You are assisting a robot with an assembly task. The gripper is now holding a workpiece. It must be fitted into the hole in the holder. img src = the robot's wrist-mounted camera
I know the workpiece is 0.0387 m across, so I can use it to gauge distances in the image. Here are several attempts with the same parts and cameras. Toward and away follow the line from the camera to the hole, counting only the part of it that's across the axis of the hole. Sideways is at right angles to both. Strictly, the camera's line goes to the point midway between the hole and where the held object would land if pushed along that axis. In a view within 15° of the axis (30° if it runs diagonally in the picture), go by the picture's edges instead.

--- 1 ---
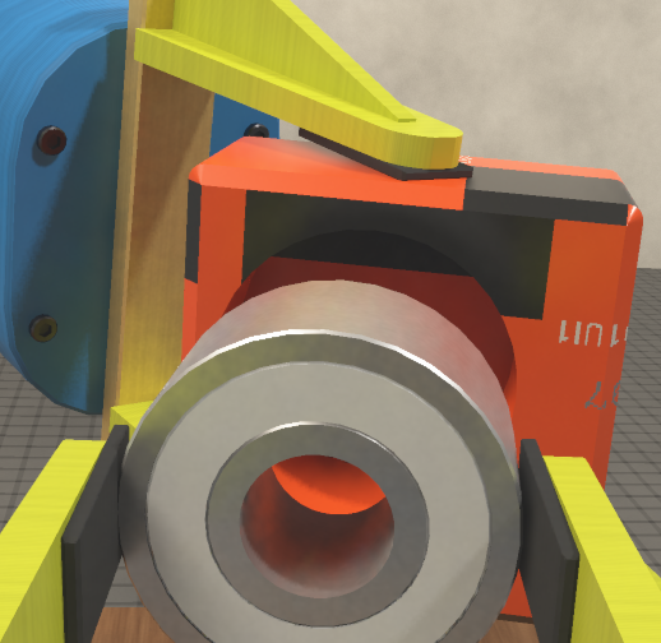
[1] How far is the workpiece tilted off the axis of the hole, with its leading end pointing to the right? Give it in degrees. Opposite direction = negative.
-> -2
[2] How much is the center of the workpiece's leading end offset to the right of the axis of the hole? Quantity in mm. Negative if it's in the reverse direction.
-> 0
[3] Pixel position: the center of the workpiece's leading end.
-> [336, 452]

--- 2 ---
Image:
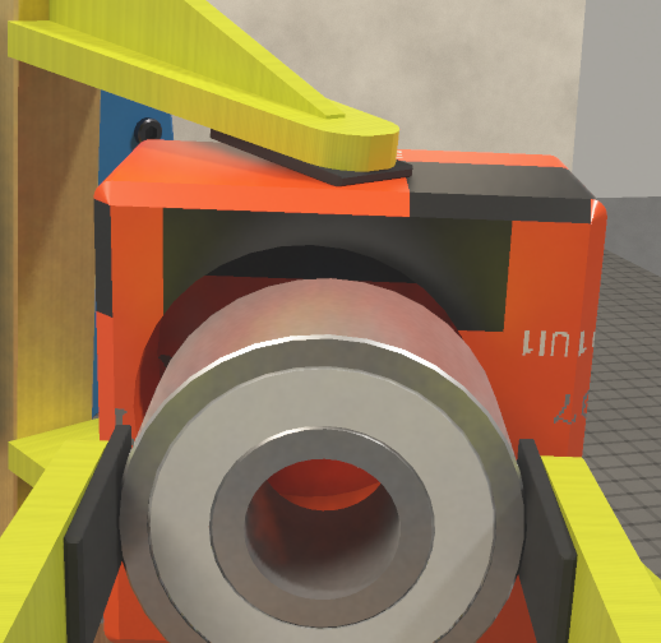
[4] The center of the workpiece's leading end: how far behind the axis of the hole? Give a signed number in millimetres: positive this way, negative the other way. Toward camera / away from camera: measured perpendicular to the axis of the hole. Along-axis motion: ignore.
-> 1
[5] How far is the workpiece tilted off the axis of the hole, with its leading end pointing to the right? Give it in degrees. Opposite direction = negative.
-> 0
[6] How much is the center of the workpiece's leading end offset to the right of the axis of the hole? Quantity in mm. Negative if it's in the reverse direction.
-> 2
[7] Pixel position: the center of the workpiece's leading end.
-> [324, 449]

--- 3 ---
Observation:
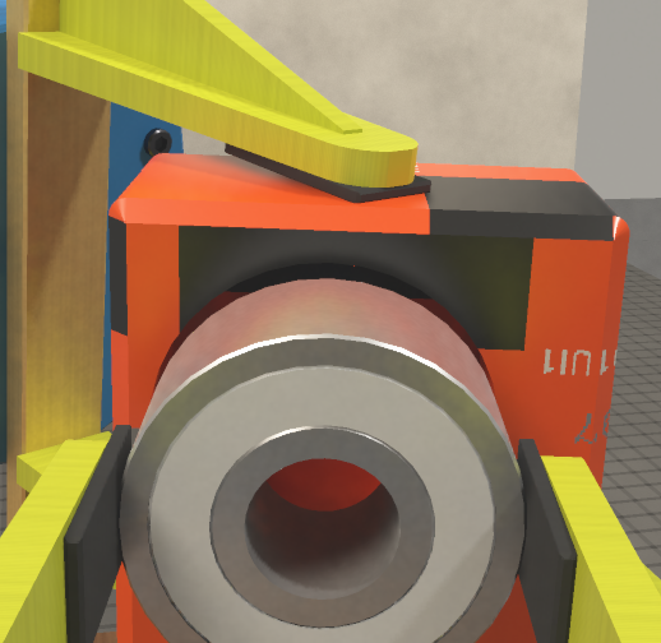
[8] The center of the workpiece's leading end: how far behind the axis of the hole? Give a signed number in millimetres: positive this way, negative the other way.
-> 0
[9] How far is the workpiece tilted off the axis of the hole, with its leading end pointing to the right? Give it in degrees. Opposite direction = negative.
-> 0
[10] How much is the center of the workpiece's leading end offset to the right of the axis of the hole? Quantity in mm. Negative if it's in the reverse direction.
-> 0
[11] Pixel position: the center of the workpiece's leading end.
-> [324, 449]

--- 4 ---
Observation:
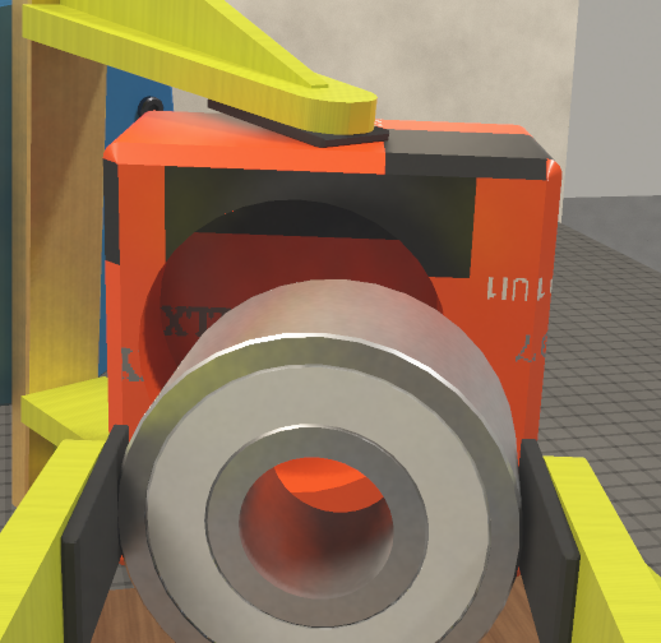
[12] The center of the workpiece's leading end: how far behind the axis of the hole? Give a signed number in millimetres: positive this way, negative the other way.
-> 2
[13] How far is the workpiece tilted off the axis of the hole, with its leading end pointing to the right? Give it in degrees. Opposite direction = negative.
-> 6
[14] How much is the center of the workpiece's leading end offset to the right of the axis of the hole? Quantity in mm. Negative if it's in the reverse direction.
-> 6
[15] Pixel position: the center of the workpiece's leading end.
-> [337, 450]

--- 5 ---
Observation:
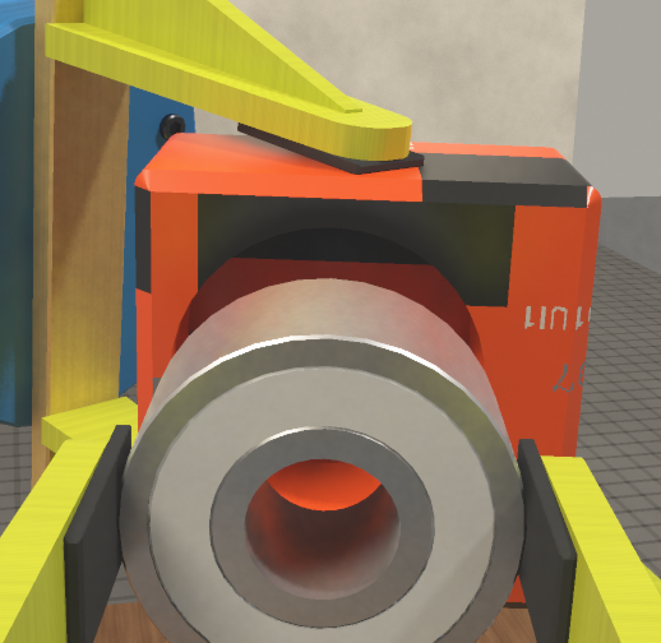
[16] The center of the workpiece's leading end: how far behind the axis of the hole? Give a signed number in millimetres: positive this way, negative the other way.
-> 0
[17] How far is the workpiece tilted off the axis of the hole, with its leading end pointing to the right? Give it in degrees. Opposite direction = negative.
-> 0
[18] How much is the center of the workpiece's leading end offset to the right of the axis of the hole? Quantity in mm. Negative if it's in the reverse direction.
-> 0
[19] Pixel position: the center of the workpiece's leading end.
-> [325, 449]

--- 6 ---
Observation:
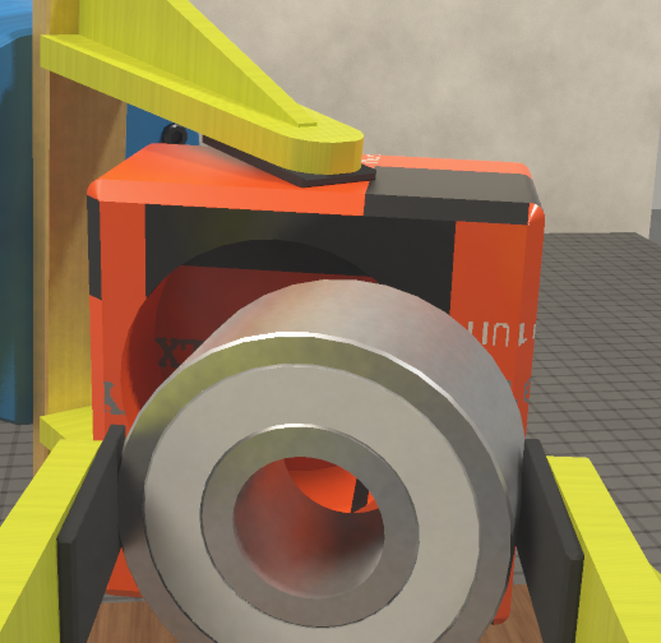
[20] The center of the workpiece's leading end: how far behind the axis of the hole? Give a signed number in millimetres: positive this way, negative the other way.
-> -5
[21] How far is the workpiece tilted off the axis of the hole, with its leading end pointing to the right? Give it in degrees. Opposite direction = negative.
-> 6
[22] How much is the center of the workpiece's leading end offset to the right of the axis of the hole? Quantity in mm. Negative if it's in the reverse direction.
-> 10
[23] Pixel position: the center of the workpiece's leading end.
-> [347, 451]

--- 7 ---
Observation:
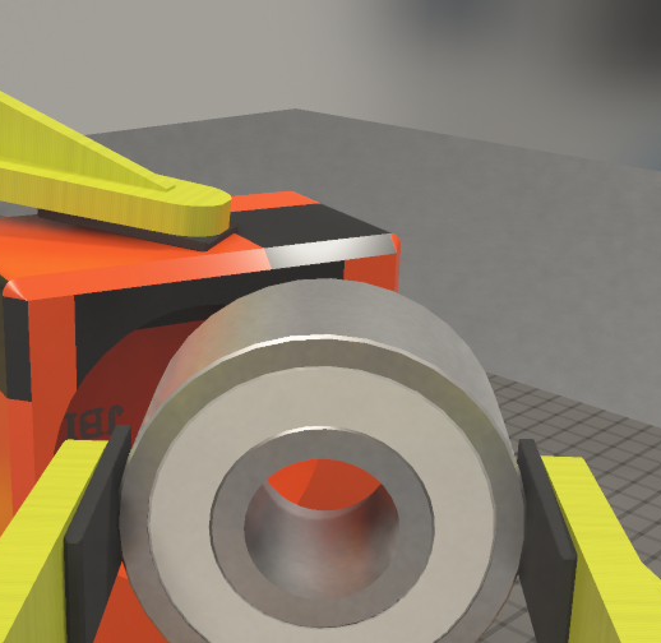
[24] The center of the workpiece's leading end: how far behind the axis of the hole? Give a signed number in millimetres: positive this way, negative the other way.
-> -9
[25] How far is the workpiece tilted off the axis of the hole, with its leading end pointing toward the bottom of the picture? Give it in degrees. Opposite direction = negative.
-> -21
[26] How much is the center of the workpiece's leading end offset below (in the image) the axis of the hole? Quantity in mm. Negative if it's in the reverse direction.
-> -9
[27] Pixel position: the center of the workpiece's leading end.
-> [325, 449]
